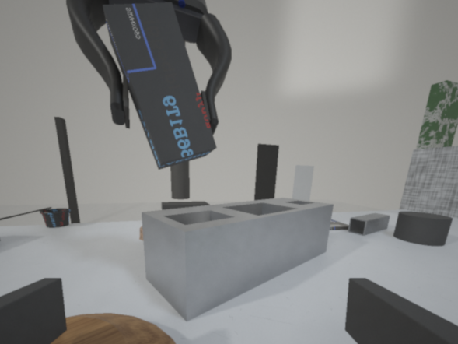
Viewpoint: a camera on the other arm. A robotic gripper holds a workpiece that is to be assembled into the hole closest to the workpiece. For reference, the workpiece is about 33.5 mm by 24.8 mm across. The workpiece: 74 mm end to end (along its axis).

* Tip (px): [186, 159]
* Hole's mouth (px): [199, 216]
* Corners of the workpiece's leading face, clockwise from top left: [161, 163], [216, 147], [205, 156], [158, 169]
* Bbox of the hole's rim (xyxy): [163, 210, 235, 225]
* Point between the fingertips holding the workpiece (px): [168, 124]
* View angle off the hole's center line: 78°
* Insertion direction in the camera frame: [-0.03, 0.97, 0.25]
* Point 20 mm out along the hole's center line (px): [199, 182]
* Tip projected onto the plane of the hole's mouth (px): [187, 211]
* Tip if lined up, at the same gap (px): [199, 158]
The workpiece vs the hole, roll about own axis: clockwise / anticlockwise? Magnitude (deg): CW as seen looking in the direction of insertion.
Clockwise, 18°
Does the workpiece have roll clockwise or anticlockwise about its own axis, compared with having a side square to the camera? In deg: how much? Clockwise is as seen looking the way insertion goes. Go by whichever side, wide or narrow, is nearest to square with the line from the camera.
Anticlockwise, 14°
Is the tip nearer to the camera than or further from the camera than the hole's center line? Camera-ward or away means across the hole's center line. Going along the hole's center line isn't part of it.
Further
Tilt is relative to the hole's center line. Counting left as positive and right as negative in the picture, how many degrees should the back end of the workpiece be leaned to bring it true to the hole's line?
-19°
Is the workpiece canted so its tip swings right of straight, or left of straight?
Right
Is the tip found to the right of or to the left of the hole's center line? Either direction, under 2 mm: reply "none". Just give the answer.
Left
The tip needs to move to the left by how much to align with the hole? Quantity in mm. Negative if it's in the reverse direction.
-8
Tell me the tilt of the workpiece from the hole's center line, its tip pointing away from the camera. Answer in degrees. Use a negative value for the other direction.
-4
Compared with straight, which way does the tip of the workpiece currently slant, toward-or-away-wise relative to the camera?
Toward the camera
